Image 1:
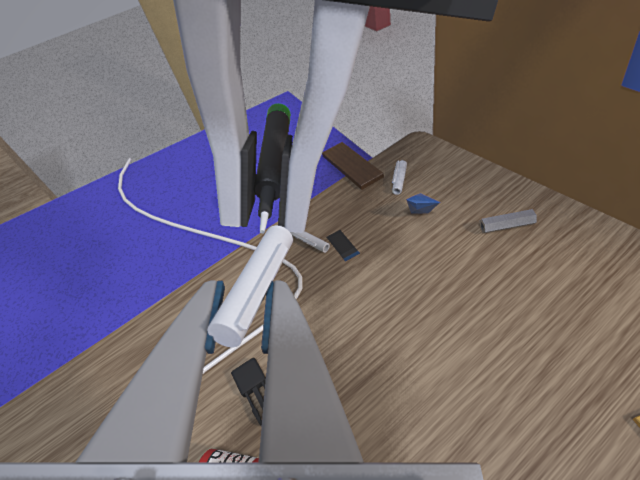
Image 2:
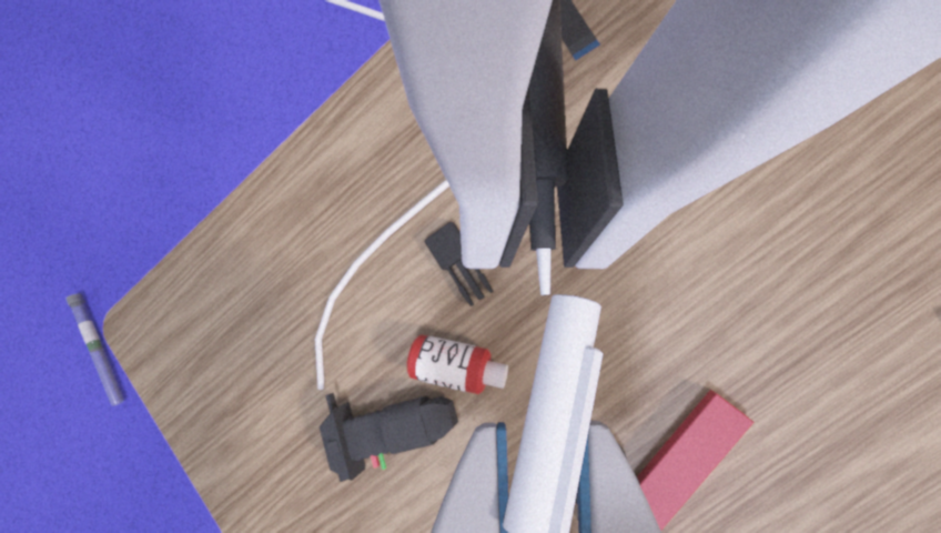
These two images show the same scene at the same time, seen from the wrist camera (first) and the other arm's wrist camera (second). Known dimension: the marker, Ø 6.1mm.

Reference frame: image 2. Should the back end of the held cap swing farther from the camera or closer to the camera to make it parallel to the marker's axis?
farther

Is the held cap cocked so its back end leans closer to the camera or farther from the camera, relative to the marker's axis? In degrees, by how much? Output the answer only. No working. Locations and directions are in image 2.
8.7° closer

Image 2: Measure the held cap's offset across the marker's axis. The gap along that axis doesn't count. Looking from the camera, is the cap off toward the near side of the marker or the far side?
Far side

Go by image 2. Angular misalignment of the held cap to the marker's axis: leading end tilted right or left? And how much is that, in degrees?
14.2° right

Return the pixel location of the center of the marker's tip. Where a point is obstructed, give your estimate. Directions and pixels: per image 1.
[262, 231]

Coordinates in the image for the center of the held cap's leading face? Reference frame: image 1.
[279, 236]

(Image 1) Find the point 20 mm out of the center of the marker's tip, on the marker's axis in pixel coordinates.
[256, 272]

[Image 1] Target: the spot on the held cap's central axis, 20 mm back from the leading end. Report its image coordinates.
[259, 272]

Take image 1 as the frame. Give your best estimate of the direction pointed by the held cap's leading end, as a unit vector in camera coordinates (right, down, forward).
[0.26, -0.61, 0.74]

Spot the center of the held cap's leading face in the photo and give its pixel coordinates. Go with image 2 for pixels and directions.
[576, 300]

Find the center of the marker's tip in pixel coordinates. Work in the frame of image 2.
[545, 294]

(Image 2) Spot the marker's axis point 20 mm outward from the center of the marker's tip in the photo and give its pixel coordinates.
[549, 389]

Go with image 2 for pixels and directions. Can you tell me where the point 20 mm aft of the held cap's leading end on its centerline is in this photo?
[557, 394]

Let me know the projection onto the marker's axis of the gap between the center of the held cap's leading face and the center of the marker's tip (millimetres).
2

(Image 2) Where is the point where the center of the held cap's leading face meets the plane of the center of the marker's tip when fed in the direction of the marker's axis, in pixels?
[575, 293]

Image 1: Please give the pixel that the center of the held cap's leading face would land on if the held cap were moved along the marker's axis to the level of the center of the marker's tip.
[280, 233]

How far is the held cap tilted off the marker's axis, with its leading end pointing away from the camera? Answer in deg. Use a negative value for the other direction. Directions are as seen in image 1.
3.8
